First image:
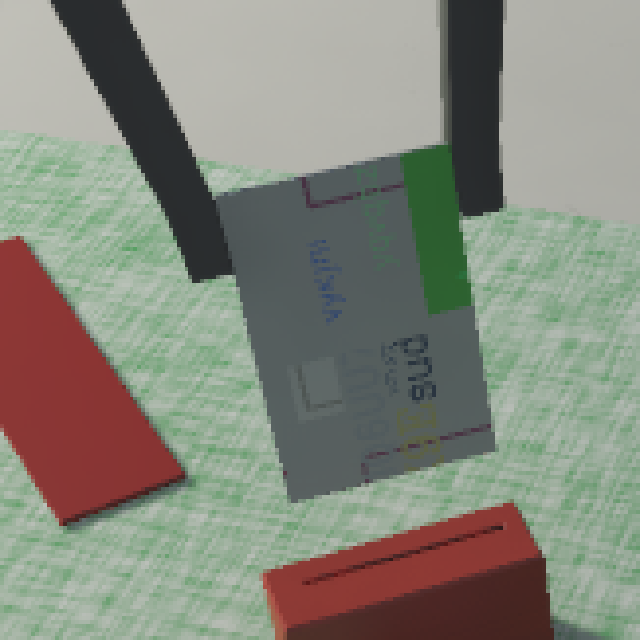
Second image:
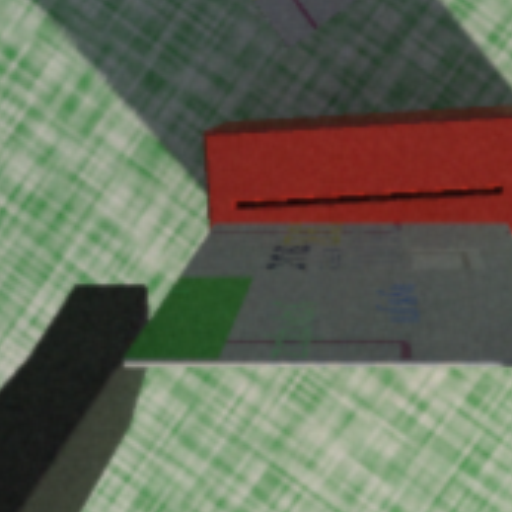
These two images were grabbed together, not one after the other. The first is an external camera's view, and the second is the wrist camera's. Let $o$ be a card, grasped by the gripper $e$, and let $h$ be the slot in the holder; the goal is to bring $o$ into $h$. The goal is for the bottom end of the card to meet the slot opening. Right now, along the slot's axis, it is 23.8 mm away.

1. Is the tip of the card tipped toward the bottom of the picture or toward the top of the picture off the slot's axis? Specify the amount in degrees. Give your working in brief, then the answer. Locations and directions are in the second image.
Tip at (361, 225)
50 mm back along its center line: (356, 290)
If it were straight, that would be at (350, 270)
The difference has a component of 19.7 px toward the bottom of the picture
At about 6.8 px/mm, that's 19.7 / 6.8 = 2.9 mm
Its tail end leans asin(2.9 / 50) = 3° that way, so its tip points toward the top of the picture
Answer: up, 3 deg

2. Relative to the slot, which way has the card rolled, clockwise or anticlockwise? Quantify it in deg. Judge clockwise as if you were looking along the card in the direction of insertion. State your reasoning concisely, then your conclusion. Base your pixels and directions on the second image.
Across its tip, its midline runs from (223, 225) to (499, 225)
Matched to the slot, that would run from (223, 233) to (499, 216)
So it's rolled about 3° clockwise
Answer: clockwise, 3 deg

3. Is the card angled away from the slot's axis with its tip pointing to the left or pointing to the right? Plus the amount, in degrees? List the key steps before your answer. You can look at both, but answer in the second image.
Tip at (361, 225)
50 mm back along its center line: (356, 290)
If it were straight, that would be at (350, 270)
The difference has a component of 5.5 px to the right
At about 6.83 px/mm, that's 5.5 / 6.83 = 0.8 mm
Its tail end leans asin(0.8 / 50) = 1° that way, so its tip points to the left
Answer: left, 1 deg

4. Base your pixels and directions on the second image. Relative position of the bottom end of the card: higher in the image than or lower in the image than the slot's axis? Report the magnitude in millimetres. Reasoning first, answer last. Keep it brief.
Tip at (361, 225), slot at (367, 197)
Gap along the axis ≈ 23.8 mm
Pushed straight in, it lands at (365, 209)
Its miss has a component of 11.7 px toward the bottom of the picture
Scale that way ≈ 4.9 px/mm
Offset = 11.7 / 4.9 = 2.4 mm
Answer: lower, 2.4 mm

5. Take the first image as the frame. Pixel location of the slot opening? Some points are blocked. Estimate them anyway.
(405, 553)

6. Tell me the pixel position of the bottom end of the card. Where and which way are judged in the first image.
(393, 476)

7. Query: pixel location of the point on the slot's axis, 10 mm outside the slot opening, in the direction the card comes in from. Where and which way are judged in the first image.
(400, 524)

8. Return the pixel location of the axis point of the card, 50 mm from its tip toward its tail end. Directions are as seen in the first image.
(359, 306)

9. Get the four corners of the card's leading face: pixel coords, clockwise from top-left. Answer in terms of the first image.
(294, 500), (490, 451), (491, 453), (294, 502)

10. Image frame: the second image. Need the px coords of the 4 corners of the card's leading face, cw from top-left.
(223, 222), (499, 222), (499, 227), (223, 227)

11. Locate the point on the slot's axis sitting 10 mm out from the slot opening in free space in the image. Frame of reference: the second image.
(366, 203)

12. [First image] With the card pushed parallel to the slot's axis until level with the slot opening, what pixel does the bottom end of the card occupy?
(405, 547)

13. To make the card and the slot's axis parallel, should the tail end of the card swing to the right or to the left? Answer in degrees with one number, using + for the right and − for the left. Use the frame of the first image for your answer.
1
